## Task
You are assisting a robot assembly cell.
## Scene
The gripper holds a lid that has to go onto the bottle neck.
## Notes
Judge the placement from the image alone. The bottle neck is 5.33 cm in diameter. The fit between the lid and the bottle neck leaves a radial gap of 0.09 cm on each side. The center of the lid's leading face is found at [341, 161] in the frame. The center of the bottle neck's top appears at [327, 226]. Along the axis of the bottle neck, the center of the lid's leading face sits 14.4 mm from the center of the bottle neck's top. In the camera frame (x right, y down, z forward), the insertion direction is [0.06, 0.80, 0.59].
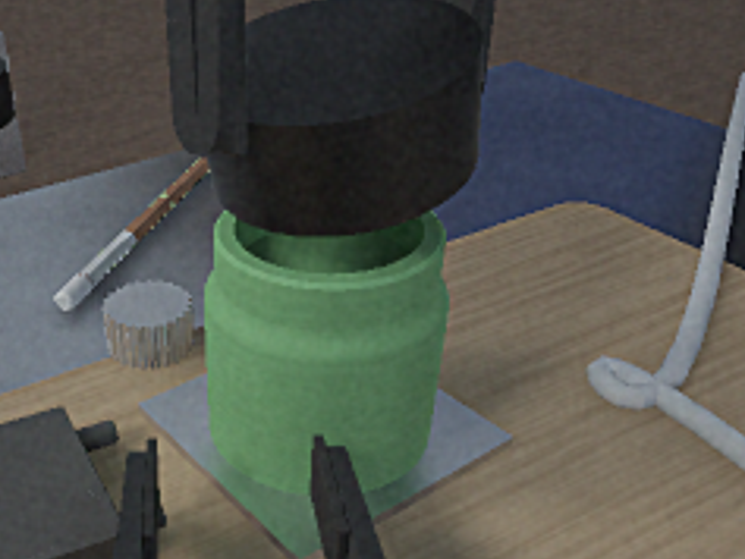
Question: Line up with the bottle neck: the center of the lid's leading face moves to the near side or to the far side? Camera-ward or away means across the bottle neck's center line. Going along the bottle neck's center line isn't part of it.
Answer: near side
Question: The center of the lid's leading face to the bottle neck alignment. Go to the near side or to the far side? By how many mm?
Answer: 4.0 mm to the near side
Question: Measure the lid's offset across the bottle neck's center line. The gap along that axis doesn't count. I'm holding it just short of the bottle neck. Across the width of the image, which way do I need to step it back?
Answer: To the left.
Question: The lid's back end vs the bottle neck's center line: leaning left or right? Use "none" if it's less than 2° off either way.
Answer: left
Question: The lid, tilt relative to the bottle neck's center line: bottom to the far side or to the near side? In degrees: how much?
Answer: 8° to the far side
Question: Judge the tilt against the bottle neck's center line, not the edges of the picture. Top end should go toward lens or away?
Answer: away
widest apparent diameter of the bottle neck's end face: 224 px
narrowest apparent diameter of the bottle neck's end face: 102 px
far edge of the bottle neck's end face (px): [330, 180]
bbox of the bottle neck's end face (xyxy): [217, 180, 441, 283]
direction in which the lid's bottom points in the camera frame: [0.21, 0.72, 0.67]
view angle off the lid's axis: 59°
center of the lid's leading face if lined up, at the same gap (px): [330, 168]
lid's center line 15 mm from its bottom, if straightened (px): [345, 95]
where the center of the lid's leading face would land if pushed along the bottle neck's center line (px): [337, 218]
